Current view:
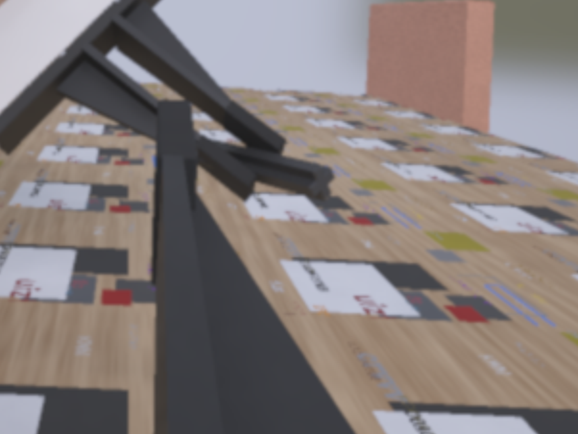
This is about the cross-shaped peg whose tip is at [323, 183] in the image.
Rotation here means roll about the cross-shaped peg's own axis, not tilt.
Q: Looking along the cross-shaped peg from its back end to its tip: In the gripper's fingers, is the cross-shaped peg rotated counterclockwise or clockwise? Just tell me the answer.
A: Counterclockwise
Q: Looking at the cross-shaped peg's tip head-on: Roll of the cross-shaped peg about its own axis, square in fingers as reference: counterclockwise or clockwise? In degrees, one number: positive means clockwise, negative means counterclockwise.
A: 15
